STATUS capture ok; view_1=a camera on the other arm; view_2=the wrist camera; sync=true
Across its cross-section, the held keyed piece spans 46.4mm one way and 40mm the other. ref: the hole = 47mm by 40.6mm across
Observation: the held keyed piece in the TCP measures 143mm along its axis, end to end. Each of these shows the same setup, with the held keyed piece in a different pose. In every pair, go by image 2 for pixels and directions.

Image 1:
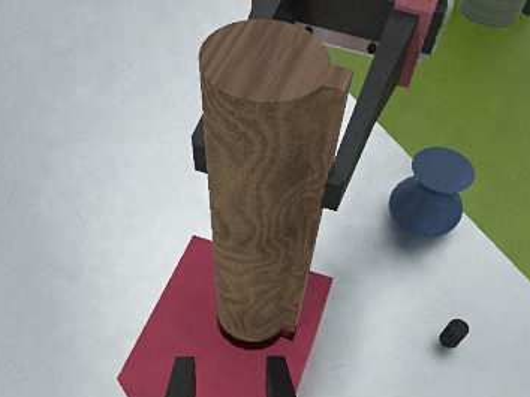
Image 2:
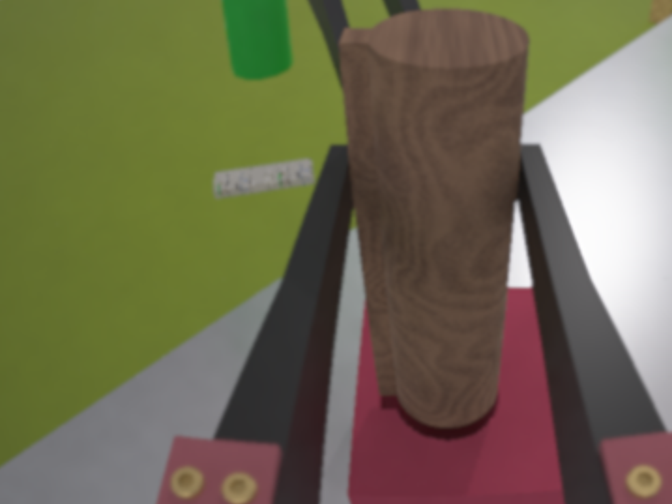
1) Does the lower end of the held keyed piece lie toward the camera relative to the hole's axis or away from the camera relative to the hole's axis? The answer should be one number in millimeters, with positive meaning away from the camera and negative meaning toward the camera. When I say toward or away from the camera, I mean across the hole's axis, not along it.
0.0

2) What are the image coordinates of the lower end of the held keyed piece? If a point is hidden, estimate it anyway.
(447, 384)

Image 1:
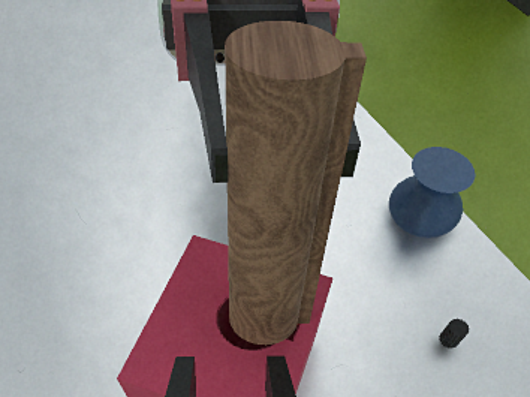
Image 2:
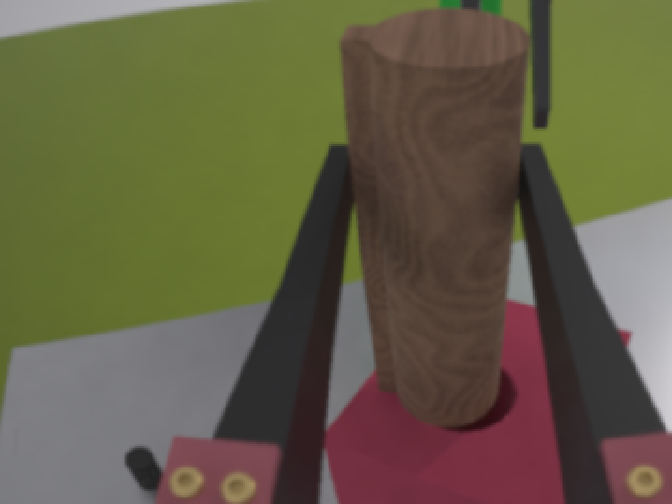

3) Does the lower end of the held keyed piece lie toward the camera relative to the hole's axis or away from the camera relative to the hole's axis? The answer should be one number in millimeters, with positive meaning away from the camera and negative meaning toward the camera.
0.7

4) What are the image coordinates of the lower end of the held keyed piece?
(447, 384)

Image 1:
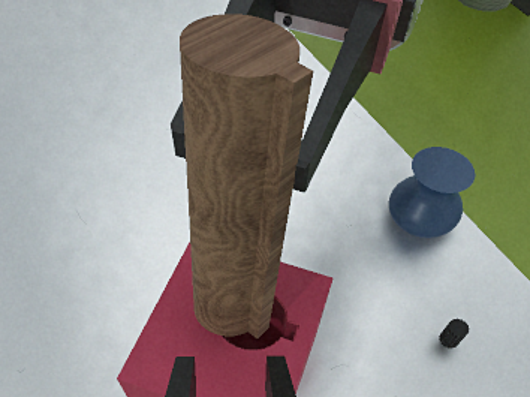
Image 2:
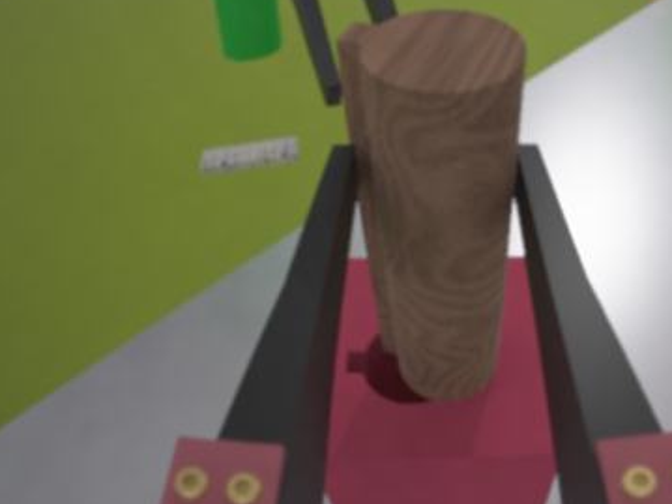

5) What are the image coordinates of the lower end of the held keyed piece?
(448, 358)

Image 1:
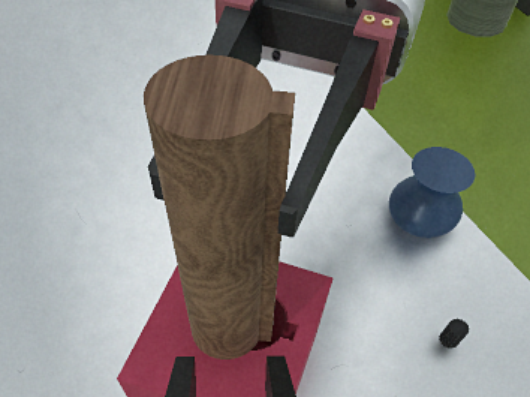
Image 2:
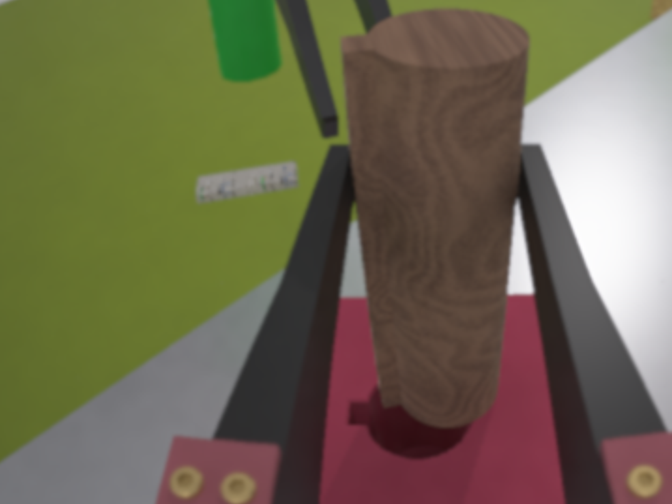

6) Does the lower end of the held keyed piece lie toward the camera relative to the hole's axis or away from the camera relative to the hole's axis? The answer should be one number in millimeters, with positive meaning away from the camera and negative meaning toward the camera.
11.8

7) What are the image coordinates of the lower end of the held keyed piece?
(447, 384)

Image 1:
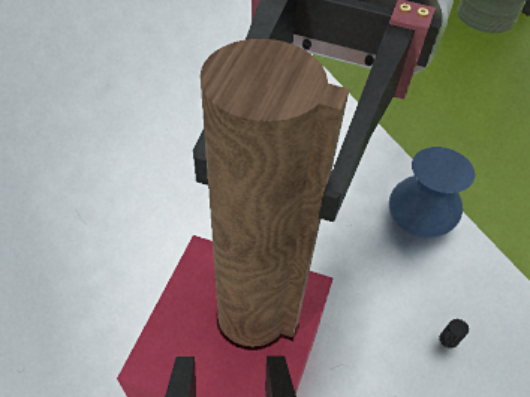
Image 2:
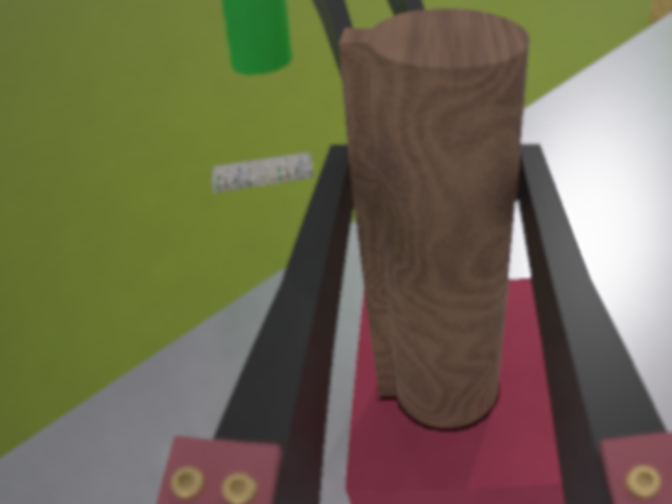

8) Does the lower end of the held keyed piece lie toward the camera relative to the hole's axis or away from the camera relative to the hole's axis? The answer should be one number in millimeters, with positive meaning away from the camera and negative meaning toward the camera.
0.0

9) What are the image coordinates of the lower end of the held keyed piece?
(447, 384)
